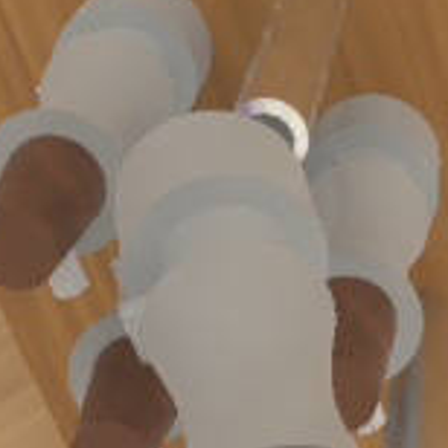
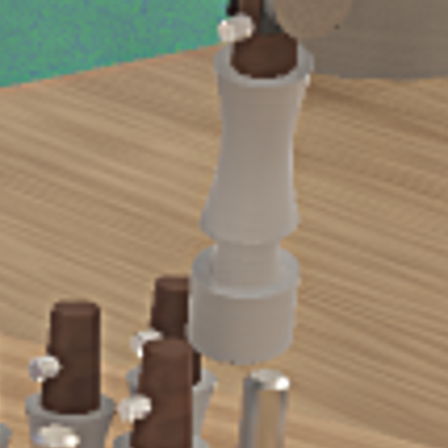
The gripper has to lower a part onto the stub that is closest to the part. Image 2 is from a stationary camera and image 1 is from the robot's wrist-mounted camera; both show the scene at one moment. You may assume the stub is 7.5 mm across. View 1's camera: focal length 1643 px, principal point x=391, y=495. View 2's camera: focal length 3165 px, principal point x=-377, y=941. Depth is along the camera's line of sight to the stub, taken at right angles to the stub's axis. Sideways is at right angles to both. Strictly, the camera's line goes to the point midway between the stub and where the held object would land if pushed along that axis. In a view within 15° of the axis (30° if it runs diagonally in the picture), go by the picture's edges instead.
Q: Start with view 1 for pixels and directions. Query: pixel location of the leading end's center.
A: x=211, y=199
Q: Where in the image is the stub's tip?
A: x=265, y=142
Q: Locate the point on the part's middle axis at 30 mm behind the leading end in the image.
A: x=252, y=381
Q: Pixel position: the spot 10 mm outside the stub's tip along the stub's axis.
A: x=252, y=180
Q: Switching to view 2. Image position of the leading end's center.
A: x=239, y=335
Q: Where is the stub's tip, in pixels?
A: x=267, y=375
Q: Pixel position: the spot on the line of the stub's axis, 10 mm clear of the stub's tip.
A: x=272, y=316
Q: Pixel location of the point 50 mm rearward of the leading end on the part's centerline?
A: x=263, y=57
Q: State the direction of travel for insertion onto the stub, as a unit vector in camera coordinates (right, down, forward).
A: [0.02, 0.86, 0.51]
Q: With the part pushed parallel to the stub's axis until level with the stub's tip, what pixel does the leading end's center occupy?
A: x=236, y=369
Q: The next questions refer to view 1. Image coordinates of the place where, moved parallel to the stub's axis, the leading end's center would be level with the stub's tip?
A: x=219, y=177
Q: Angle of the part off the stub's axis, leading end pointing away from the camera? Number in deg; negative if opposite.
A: -1
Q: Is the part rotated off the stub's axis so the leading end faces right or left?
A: left
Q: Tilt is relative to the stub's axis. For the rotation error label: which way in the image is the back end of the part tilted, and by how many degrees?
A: Right, 15°
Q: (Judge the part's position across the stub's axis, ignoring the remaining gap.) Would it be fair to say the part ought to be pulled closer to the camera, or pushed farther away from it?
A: pulled
